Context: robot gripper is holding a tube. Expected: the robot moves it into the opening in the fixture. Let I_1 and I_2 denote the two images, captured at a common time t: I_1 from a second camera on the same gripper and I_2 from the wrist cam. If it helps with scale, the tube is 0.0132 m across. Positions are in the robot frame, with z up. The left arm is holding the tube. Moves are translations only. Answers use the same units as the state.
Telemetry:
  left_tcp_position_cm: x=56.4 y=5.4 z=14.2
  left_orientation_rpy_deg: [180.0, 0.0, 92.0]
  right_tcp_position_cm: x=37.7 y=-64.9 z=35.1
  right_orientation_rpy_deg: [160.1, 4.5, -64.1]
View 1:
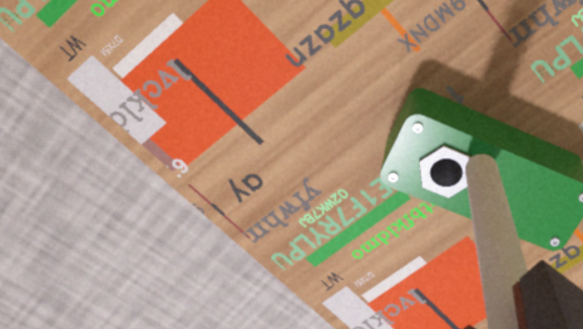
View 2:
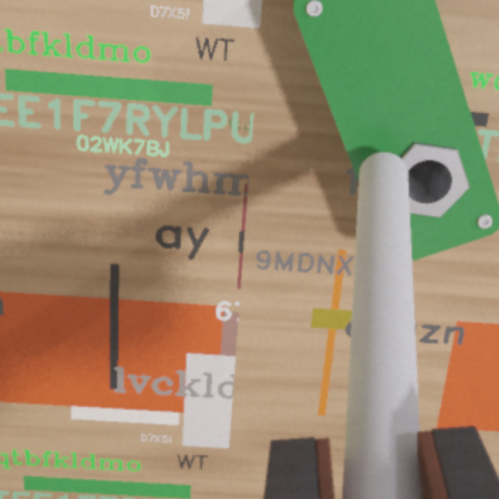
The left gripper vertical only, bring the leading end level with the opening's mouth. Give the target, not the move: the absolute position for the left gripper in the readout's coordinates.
x=56.4 y=5.4 z=13.5
